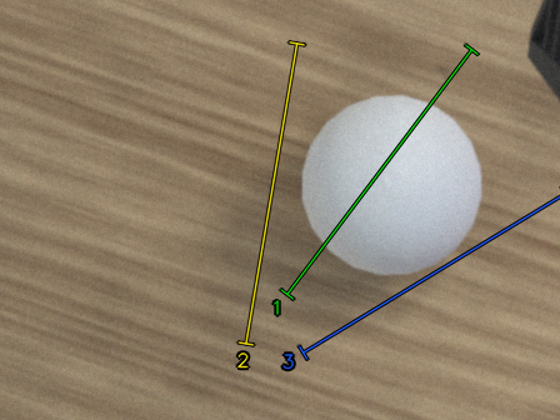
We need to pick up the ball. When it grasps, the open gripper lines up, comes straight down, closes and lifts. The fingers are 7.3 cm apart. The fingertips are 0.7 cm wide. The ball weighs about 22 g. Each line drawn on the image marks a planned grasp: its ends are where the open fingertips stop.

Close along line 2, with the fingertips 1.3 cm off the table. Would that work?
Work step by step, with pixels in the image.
Open fingertips: (246, 343) and (297, 43)
Way in: clear.
Between the pads: nothing. They close 0.4 cm to the side of it.
Answer: No.
